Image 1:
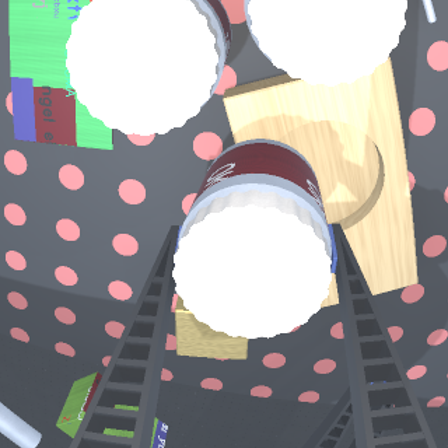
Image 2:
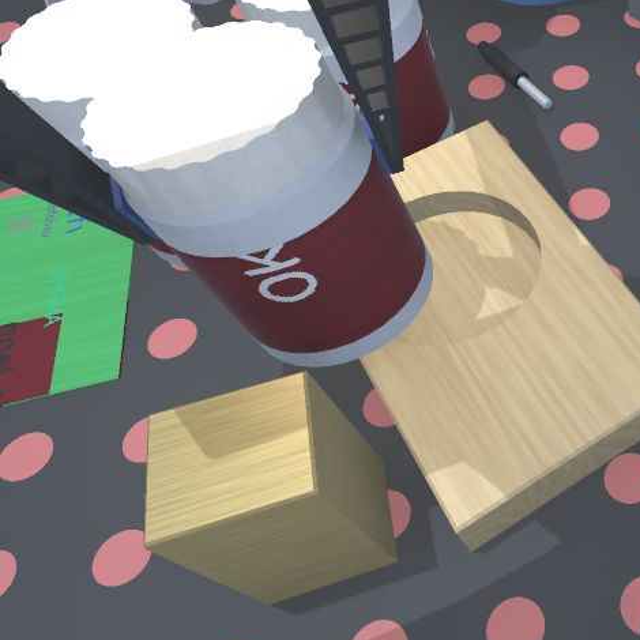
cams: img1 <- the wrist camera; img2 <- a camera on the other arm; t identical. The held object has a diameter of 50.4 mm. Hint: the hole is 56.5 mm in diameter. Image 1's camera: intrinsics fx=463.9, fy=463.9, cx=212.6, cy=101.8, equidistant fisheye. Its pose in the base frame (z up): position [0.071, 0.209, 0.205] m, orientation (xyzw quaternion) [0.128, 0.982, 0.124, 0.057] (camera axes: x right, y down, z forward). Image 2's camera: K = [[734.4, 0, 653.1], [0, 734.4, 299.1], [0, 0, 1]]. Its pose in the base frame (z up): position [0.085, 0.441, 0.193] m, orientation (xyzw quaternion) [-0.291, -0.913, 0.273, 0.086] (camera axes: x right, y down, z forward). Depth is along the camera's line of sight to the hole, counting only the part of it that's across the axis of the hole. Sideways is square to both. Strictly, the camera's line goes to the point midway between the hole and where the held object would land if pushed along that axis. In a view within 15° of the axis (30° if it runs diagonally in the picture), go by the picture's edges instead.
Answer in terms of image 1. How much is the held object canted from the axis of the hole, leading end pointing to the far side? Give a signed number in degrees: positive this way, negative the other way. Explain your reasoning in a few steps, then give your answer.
Leading end at (260, 193)
50 mm back along its center line: (255, 247)
If it were straight, that would be at (262, 257)
The difference has a component of 11.1 px to the near side
At about 2.45 px/mm, that's 11.1 / 2.45 = 4.5 mm
Its back end leans asin(4.5 / 50) = 5° that way, so its leading end points to the far side
Final answer: 5
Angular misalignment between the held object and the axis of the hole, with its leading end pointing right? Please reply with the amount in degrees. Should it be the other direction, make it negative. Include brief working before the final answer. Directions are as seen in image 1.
Leading end at (260, 193)
50 mm back along its center line: (255, 247)
If it were straight, that would be at (262, 257)
The difference has a component of 5.4 px left
At about 2.96 px/mm, that's 5.4 / 2.96 = 1.8 mm
Its back end leans asin(1.8 / 50) = 2° that way, so its leading end points right
Final answer: 2
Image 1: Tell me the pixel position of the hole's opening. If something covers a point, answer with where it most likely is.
(323, 181)
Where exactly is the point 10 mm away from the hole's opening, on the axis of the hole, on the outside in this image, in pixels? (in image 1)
(326, 191)
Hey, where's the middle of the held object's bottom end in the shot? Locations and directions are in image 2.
(346, 293)
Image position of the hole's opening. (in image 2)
(445, 263)
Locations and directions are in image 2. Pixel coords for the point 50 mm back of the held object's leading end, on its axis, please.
(254, 160)
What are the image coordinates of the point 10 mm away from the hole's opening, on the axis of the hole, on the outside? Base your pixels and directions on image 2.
(437, 242)
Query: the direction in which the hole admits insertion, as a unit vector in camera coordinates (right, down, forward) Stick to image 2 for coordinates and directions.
[0.00, 0.55, 0.84]
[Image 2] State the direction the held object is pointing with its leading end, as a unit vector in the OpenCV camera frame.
[0.08, 0.59, 0.80]
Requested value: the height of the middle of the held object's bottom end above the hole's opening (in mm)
4.1 mm
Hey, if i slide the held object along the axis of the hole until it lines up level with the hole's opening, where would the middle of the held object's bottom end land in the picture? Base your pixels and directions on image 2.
(351, 301)
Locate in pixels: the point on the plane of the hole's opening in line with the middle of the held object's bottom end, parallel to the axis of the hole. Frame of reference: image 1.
(260, 189)
